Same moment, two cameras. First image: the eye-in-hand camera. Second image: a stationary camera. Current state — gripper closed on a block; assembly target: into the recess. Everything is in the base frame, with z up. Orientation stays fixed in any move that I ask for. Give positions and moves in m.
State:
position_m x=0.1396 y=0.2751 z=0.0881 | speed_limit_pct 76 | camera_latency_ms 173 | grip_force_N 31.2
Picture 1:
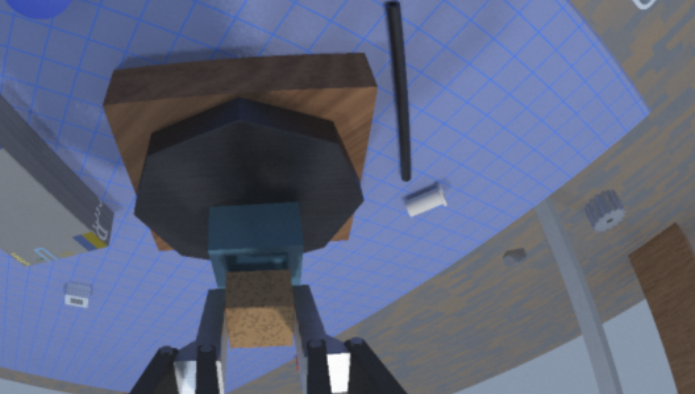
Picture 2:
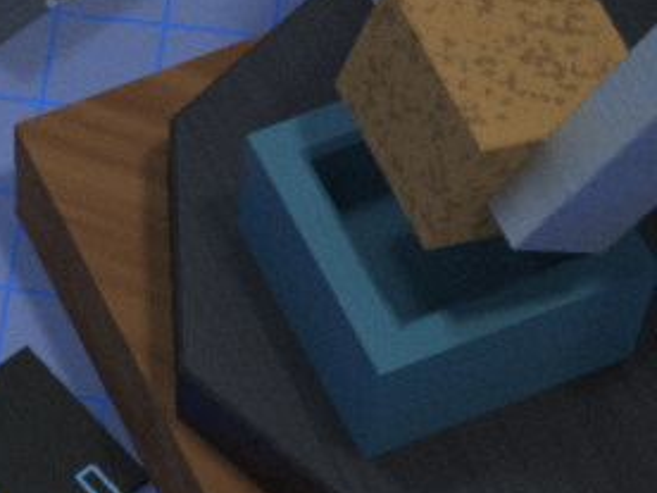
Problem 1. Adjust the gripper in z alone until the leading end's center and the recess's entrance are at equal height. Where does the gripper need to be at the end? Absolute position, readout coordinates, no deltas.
x=0.1396 y=0.2751 z=0.0758
